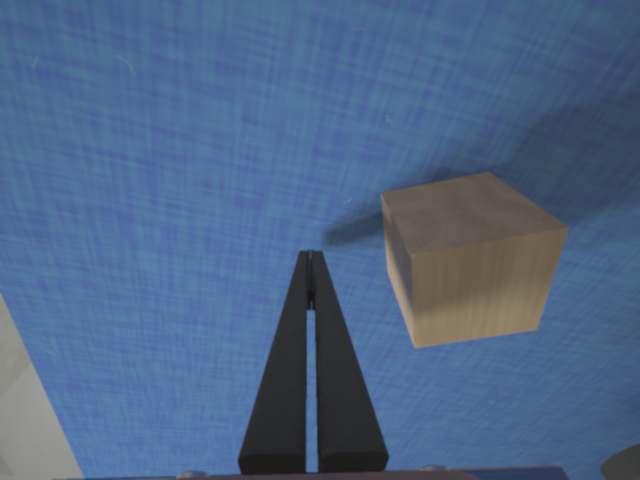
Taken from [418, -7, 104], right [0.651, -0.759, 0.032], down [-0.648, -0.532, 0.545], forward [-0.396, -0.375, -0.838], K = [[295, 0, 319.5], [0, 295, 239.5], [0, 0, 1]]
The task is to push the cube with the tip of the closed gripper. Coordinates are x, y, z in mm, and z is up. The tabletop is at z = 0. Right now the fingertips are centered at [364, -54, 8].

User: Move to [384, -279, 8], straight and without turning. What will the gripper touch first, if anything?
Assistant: The cube

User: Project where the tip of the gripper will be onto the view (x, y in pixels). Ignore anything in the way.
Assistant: [591, 411]

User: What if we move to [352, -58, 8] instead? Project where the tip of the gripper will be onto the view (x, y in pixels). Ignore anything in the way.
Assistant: [301, 280]

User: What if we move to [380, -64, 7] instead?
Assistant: [357, 244]

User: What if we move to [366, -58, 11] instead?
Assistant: [322, 264]

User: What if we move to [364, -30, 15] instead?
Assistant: [260, 237]

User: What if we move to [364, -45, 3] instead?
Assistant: [295, 239]

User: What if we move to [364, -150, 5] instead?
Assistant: [449, 347]

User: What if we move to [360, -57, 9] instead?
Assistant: [311, 270]
